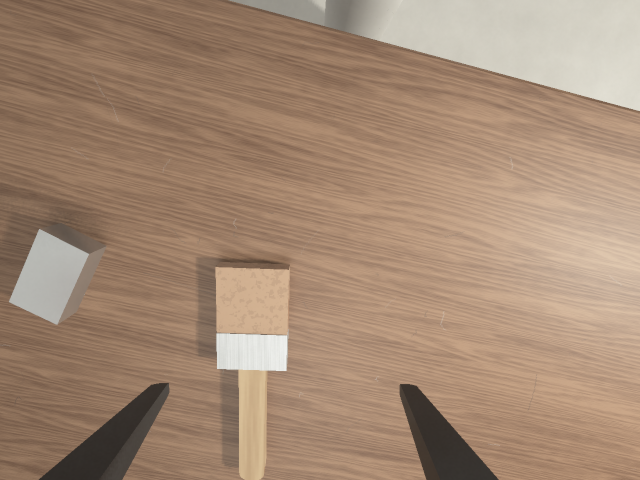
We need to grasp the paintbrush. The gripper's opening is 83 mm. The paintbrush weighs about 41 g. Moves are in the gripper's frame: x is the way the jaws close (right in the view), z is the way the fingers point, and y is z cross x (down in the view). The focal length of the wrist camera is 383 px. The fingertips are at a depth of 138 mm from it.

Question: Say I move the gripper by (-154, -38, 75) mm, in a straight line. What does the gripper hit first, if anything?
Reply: Nothing
